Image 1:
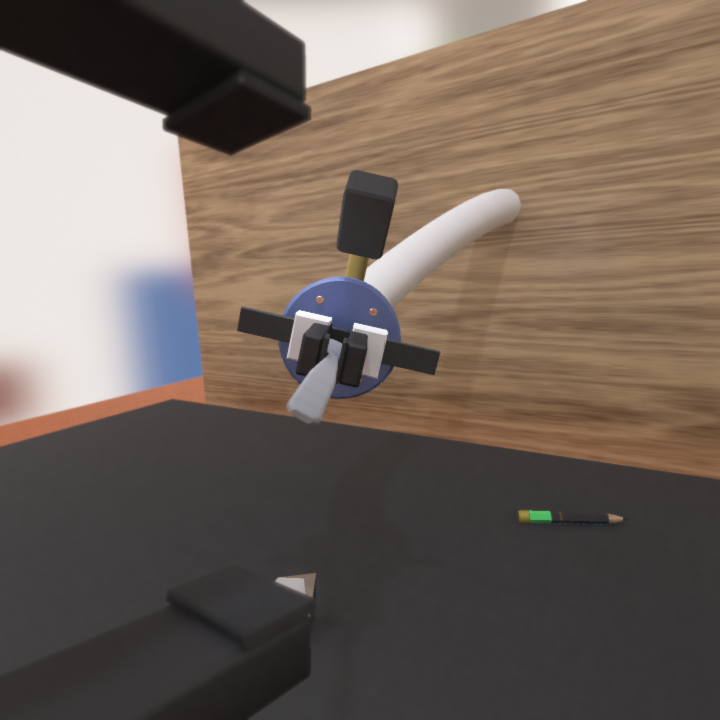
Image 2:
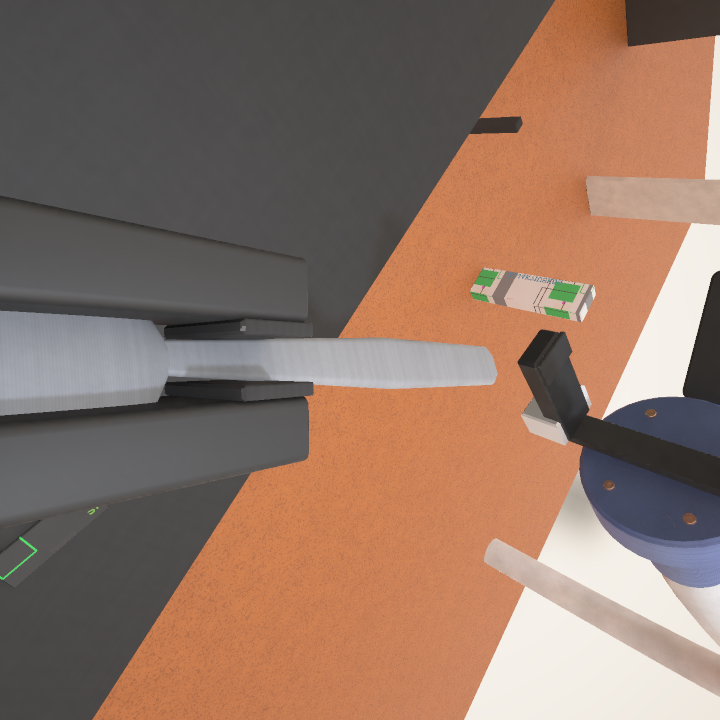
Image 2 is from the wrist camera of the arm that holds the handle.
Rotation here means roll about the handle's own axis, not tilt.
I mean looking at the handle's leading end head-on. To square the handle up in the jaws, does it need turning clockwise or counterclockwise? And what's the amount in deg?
16.3° counterclockwise
